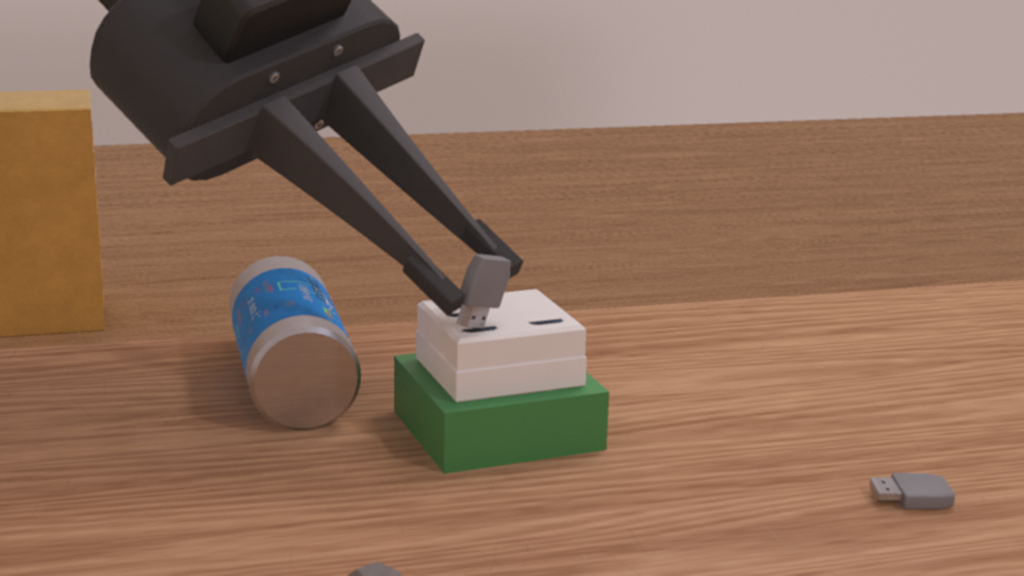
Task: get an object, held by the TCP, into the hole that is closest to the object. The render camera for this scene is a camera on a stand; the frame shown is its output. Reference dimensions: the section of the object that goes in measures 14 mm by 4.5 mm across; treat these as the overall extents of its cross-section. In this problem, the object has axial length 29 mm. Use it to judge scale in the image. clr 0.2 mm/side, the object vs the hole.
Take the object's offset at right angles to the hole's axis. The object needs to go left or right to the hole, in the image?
Right
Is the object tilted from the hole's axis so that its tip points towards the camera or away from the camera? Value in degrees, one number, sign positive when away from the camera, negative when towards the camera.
-7
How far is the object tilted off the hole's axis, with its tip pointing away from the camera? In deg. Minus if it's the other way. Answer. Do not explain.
-7
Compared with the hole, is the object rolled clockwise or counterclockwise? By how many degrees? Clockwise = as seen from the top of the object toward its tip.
25° counterclockwise
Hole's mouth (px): [480, 329]
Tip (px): [471, 326]
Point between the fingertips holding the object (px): [486, 288]
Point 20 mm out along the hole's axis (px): [481, 281]
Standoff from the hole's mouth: 2.0 mm
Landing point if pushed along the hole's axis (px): [471, 330]
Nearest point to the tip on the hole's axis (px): [480, 324]
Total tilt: 17°
